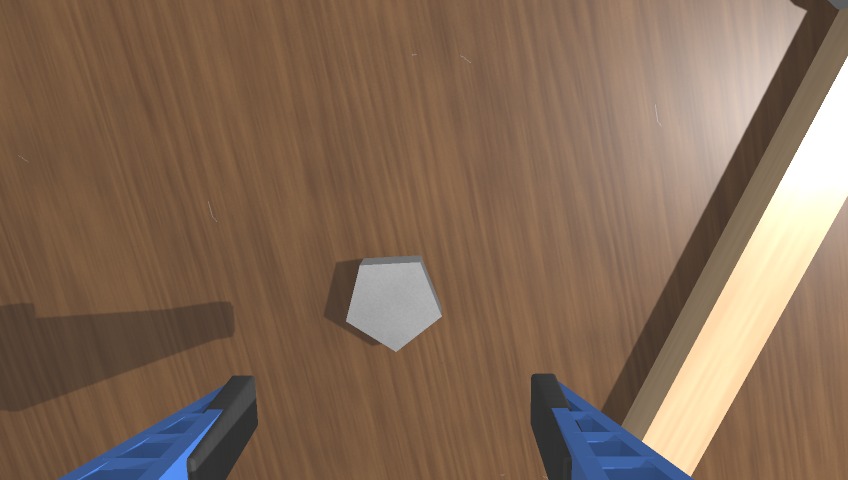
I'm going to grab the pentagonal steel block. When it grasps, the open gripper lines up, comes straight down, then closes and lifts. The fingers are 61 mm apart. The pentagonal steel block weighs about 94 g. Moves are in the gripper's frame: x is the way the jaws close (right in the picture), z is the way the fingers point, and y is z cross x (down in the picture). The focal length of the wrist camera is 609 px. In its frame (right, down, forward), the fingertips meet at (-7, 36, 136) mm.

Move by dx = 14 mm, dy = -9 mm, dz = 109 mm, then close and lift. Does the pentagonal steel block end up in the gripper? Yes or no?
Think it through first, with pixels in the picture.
Open fingertips: (368, 257) and (523, 256)
Their height above the table: 7 mm
Way in: a finger hits the pentagonal steel block at (357, 274).
Answer: No

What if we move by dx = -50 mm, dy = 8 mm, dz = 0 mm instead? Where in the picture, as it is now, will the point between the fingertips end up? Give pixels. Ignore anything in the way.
(175, 435)

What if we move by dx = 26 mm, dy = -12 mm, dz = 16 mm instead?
(501, 323)

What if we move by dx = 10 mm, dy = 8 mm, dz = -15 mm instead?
(438, 471)

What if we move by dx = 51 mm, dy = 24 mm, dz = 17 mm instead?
(597, 457)
